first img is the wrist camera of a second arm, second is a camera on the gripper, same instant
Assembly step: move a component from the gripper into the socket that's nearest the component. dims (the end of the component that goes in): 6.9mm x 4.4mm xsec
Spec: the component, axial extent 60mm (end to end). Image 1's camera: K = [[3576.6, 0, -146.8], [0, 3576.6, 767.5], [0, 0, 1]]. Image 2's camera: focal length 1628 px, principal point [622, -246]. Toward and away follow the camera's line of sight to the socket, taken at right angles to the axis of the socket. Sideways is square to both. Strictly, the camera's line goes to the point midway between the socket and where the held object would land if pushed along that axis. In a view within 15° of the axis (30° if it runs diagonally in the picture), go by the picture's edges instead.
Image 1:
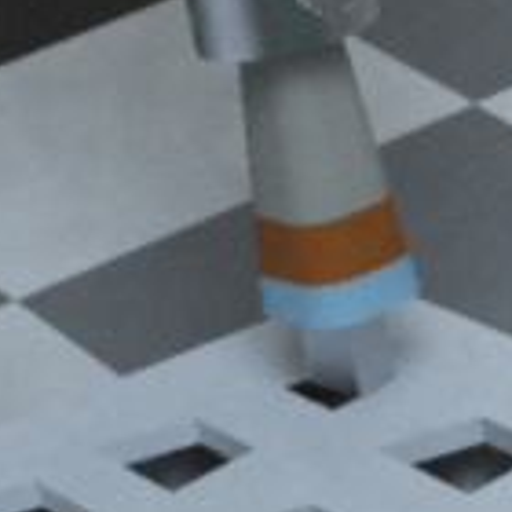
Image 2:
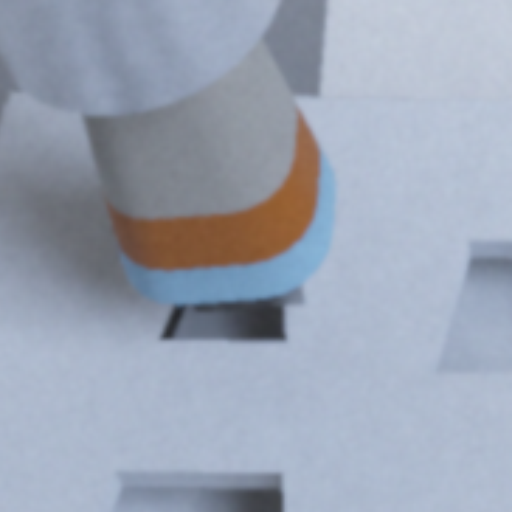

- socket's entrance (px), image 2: [230, 301]
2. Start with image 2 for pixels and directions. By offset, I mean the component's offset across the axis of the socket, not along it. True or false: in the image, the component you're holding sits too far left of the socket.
False
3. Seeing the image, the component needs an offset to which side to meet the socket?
The left
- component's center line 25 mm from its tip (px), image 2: [162, 49]
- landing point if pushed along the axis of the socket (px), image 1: [358, 386]
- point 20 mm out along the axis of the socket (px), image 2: [175, 126]
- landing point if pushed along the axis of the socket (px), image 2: [255, 279]
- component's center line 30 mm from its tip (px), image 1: [287, 31]
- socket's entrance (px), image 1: [334, 388]
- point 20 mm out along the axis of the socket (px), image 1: [295, 159]
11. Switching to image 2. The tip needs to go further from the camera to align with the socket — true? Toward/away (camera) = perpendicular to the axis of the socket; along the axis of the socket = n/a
no
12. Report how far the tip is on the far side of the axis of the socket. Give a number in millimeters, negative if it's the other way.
0.8
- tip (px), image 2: [255, 277]
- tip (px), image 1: [357, 383]
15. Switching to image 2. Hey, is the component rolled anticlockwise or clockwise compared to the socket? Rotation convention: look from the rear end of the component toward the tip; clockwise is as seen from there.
anticlockwise
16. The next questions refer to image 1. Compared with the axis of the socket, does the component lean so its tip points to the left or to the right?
right
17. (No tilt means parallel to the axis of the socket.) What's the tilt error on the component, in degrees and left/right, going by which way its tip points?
2° right
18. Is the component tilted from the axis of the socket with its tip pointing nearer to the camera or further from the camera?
nearer
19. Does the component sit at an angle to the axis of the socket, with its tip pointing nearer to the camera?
yes
